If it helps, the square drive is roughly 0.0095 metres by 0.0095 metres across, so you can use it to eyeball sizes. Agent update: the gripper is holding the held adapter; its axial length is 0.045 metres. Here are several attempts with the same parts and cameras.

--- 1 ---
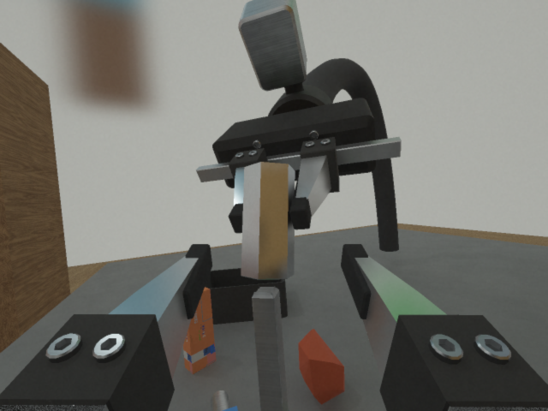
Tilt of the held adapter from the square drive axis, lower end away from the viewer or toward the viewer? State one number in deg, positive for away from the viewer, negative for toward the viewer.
-9
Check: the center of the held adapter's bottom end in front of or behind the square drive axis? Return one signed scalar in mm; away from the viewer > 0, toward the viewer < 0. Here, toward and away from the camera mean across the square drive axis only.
0.4
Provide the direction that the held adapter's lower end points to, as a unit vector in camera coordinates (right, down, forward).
[-0.02, 0.99, -0.12]
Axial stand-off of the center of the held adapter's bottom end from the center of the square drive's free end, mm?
5.5 mm

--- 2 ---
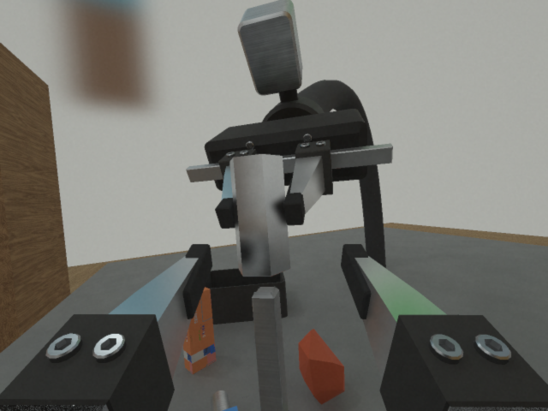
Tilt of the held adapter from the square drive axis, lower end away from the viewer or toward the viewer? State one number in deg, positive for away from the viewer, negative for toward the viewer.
0
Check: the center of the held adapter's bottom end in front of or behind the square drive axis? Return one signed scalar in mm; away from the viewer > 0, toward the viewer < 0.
0.0
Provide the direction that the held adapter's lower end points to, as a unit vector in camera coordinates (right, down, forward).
[0.08, 1.00, 0.04]
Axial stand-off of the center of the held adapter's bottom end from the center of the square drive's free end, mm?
8.4 mm

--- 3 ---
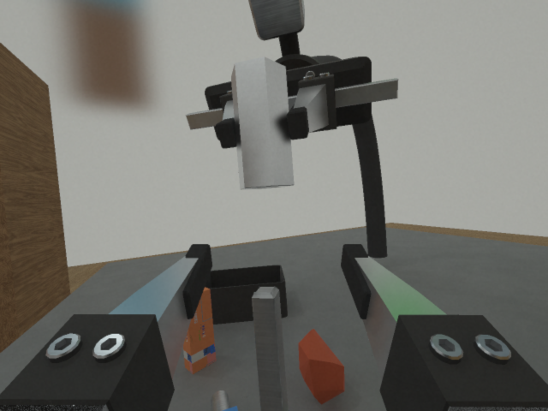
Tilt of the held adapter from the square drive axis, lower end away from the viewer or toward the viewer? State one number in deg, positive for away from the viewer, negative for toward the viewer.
0
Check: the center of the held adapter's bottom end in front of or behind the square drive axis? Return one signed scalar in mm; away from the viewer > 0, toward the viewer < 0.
-2.5
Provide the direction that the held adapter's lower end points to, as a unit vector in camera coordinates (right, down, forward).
[0.08, 1.00, 0.04]
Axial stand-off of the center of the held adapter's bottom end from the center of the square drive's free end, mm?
41.5 mm

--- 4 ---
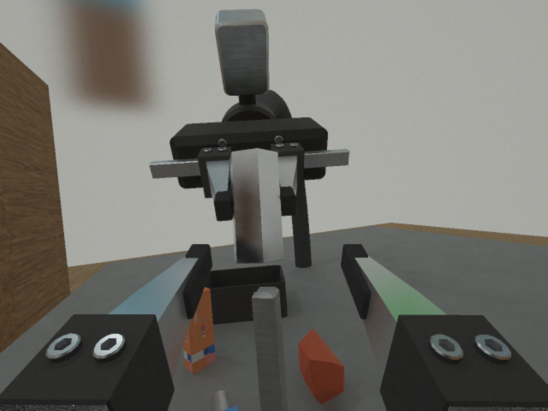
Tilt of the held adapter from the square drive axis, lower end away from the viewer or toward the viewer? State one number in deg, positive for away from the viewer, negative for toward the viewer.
-5
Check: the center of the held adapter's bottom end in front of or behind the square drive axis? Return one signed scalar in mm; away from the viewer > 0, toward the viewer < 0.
4.4
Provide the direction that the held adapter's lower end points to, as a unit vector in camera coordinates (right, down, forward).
[0.06, 1.00, -0.06]
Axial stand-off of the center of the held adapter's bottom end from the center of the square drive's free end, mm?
11.4 mm

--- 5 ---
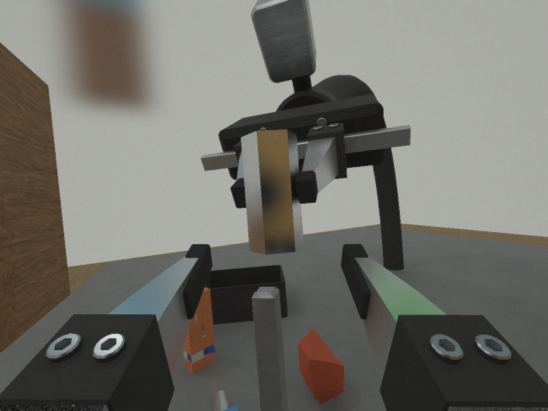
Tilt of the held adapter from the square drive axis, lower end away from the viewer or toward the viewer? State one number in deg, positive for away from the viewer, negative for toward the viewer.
1
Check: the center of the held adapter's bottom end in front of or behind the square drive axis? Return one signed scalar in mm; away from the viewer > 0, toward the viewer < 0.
-0.9
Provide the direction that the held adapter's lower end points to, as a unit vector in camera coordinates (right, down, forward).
[0.07, 1.00, 0.06]
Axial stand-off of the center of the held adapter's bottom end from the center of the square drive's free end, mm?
16.7 mm

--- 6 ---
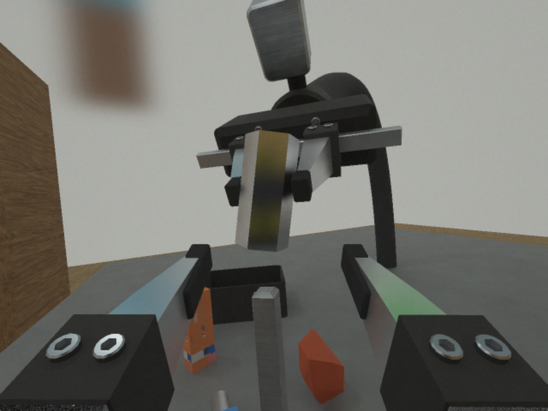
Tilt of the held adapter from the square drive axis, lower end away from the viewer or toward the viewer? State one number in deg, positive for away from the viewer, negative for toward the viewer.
1
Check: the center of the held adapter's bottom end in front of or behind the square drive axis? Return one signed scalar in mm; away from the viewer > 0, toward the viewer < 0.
2.4
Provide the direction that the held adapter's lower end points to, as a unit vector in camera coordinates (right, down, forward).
[-0.10, 0.99, 0.05]
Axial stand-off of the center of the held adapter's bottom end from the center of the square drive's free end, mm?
17.7 mm
